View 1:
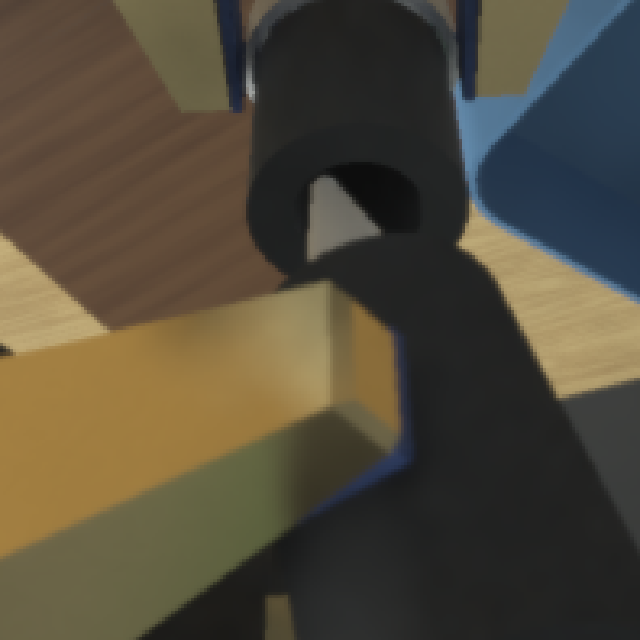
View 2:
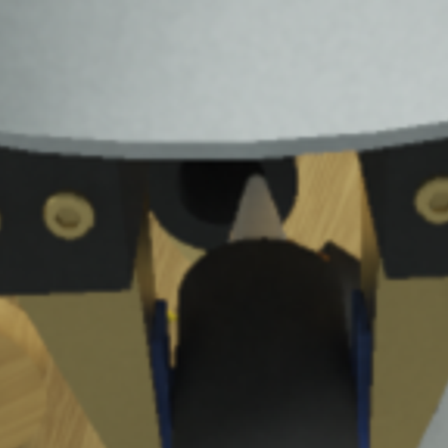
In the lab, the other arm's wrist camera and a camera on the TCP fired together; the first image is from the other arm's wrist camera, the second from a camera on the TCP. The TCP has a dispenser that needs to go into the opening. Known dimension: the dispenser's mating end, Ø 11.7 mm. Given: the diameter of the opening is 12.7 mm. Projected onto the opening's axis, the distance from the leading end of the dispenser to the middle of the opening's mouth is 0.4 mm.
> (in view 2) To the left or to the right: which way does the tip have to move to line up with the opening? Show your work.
Tip at [256, 182], opening at [221, 184]
Gap along the axis ≈ 0.4 mm
Pushed straight in, it lands at [256, 181]
Its miss has a component of 35.1 px to the right
Scale that way ≈ 7.18 px/mm
Offset = 35.1 / 7.18 = 4.9 mm
Final answer: Left

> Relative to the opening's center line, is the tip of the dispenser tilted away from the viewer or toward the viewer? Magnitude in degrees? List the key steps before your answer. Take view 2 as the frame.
Tip at [256, 182]
30 mm back along its center line: [261, 339]
If it were straight, that would be at [261, 294]
The difference has a component of 48.3 px away from the viewer
At about 7.12 px/mm, that's 48.3 / 7.12 = 6.8 mm
Its tail end leans asin(6.8 / 30) = 13° that way, so its tip points toward the viewer
Final answer: Toward, 13°
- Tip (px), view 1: [324, 187]
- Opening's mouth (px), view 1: [358, 212]
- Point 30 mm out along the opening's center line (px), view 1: [370, 482]
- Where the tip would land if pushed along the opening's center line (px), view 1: [324, 184]
